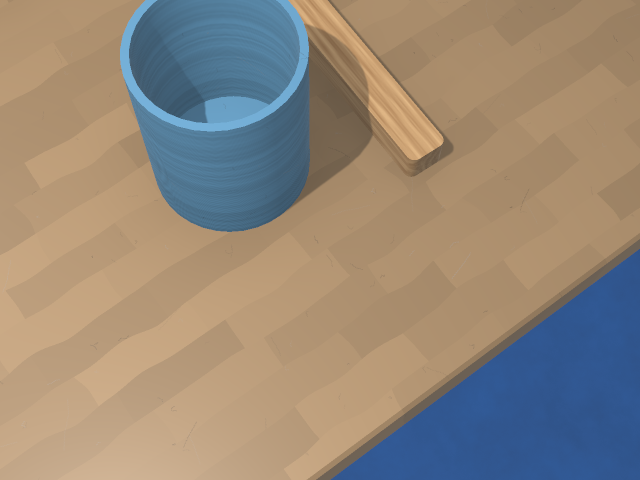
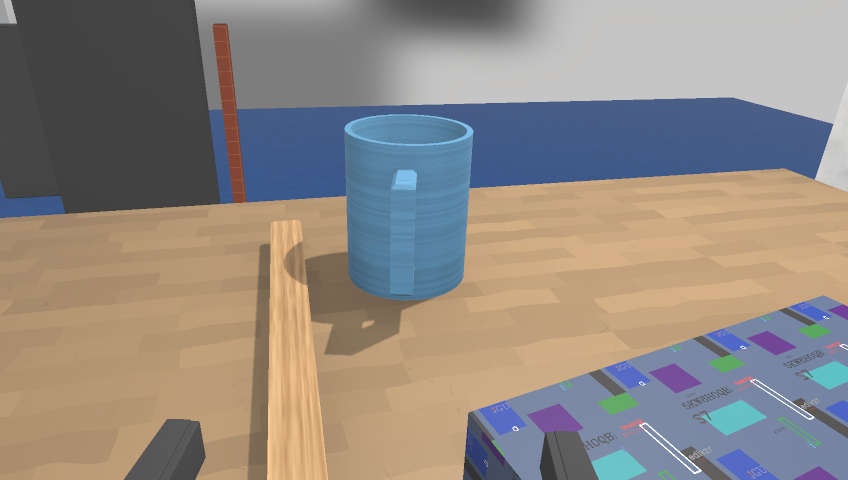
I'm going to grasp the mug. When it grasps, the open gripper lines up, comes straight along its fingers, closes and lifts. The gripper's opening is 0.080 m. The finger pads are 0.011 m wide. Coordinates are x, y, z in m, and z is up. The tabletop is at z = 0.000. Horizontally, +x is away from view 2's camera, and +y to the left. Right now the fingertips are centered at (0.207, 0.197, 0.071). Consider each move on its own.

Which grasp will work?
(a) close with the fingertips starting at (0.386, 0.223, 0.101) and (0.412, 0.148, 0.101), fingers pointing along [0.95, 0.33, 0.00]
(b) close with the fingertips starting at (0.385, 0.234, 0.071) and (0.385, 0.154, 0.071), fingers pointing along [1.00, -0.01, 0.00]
(b)
